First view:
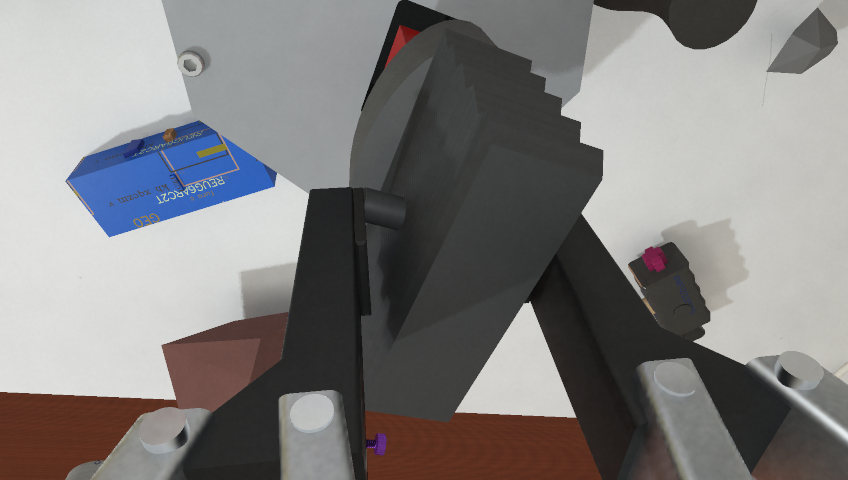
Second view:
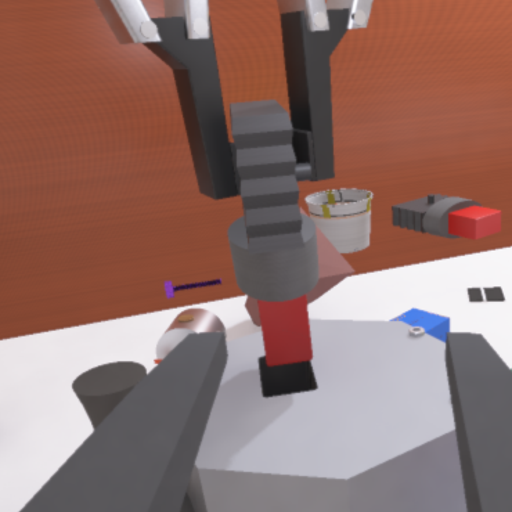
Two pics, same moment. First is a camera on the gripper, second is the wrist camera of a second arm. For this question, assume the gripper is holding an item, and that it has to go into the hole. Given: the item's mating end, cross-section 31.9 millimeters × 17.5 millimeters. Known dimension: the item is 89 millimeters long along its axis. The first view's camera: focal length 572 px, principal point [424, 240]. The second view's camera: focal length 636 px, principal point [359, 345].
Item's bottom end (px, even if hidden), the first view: [409, 89]
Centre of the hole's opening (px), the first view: [412, 70]
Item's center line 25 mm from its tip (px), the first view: [419, 128]
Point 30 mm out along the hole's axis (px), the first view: [425, 113]
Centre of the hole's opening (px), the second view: [286, 372]
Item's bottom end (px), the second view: [286, 346]
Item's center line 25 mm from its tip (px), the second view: [279, 286]
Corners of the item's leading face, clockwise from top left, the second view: [263, 333], [303, 328], [312, 360], [268, 366]
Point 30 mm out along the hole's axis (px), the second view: [277, 302]
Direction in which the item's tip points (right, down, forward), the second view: [0.07, 0.90, 0.44]
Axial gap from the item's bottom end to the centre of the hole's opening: 10 mm
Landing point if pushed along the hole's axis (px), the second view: [289, 369]
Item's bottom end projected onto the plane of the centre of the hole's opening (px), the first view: [405, 75]
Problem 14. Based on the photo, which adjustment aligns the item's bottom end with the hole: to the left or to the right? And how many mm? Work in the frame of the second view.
1 mm left
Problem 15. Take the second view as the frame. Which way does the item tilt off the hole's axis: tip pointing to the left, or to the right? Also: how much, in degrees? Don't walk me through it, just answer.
0°
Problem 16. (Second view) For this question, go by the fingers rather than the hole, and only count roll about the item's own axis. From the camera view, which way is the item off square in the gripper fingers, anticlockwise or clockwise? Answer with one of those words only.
clockwise
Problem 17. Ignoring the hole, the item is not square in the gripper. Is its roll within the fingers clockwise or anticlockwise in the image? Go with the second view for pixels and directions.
Clockwise
